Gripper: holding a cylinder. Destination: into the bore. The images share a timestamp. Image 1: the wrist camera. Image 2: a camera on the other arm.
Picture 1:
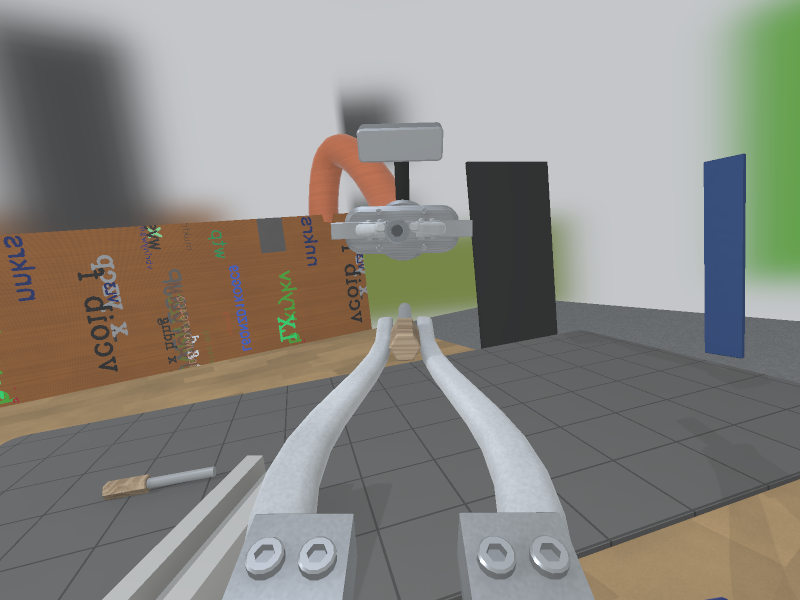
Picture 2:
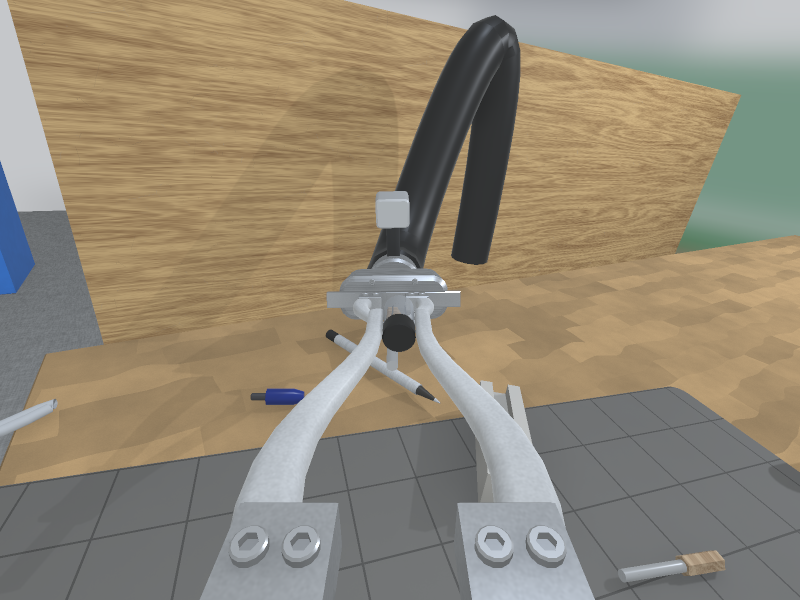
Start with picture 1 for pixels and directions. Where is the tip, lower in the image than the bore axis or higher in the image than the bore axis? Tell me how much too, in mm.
Lower, 34.7 mm
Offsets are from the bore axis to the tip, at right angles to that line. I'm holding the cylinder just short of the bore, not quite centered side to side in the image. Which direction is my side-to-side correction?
Leftward.
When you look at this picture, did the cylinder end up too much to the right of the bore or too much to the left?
right
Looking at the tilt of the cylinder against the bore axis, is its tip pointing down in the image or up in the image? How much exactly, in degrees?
Up, 1°
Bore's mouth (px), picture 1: x=396, y=230
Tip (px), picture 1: x=404, y=308
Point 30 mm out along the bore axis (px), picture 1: x=394, y=229
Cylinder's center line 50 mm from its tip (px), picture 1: x=405, y=340
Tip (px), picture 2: x=392, y=365
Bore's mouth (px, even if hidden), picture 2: x=399, y=308
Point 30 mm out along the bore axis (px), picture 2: x=399, y=281
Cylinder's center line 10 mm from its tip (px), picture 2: x=392, y=354
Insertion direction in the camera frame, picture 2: [0.00, 0.41, -0.91]
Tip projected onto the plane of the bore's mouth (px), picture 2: x=391, y=380
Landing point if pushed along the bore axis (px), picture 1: x=405, y=304
